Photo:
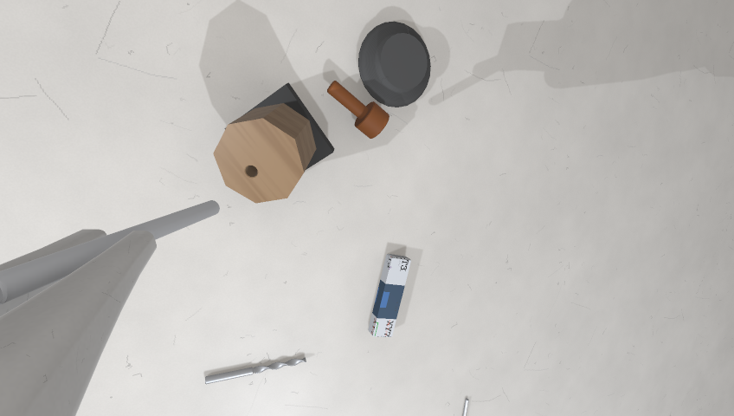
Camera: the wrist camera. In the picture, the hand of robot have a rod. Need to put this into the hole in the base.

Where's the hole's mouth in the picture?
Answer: (251, 171)
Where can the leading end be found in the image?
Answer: (213, 207)
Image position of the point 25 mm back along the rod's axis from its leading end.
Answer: (163, 226)
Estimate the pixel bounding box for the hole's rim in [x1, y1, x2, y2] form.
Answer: [245, 165, 257, 177]
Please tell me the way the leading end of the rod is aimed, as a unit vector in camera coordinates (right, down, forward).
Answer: [0.12, -0.23, 0.97]
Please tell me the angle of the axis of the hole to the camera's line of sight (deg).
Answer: 27
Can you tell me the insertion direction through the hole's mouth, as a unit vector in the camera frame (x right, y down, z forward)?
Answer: [0.02, -0.45, 0.89]
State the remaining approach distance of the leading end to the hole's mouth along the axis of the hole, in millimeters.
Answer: 43.8 mm
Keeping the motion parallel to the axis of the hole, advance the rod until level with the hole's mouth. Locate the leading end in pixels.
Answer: (252, 165)
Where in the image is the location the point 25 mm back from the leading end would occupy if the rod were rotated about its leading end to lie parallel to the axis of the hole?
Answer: (176, 245)
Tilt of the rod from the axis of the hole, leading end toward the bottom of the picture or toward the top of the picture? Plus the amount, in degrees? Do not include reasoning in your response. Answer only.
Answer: 14° down
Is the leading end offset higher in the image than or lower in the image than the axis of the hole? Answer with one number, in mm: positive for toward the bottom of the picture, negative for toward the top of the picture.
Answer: -2.7
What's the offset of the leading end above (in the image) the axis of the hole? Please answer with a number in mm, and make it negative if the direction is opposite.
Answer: 2.7
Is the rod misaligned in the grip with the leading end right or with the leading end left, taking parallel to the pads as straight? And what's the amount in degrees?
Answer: 6° right
